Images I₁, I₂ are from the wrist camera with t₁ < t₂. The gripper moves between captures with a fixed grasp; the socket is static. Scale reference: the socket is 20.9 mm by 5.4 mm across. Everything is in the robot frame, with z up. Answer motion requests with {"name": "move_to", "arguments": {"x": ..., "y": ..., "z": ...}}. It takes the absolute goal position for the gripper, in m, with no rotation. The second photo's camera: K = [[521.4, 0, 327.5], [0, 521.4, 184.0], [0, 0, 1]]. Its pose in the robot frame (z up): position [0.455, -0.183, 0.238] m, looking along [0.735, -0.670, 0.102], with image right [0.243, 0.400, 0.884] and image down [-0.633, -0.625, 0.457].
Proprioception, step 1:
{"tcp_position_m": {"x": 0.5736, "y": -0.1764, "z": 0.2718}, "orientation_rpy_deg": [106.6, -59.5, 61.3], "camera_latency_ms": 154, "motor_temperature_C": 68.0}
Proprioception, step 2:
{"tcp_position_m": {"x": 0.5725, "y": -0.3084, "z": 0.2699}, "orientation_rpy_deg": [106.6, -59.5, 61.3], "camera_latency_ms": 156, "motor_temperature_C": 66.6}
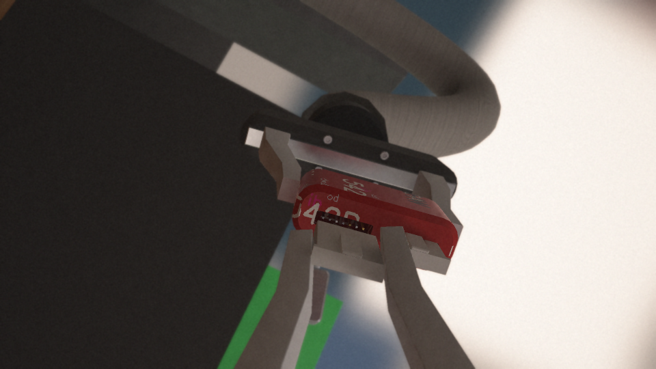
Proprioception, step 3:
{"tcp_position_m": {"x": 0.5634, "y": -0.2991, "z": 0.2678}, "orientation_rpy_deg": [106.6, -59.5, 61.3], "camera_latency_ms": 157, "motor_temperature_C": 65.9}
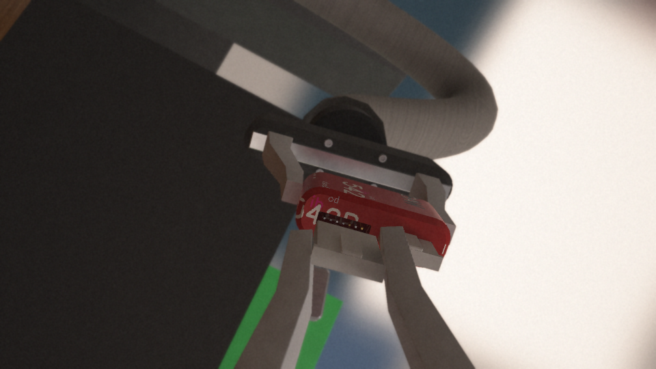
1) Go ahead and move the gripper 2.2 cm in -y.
{"name": "move_to", "arguments": {"x": 0.5634, "y": -0.3211, "z": 0.2678}}
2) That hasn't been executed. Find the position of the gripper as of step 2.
{"x": 0.5725, "y": -0.3084, "z": 0.2699}
